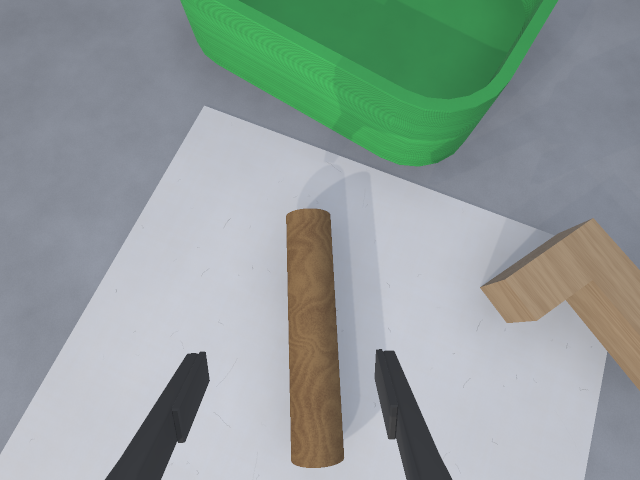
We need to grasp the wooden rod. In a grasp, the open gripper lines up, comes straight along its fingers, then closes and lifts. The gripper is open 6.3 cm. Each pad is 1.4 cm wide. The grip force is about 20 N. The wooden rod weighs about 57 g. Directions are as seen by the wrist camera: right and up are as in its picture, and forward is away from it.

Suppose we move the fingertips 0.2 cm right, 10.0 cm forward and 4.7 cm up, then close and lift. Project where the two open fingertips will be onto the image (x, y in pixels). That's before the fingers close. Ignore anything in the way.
(259, 240) and (354, 239)

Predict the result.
It's held firmly, and lifts cleanly.
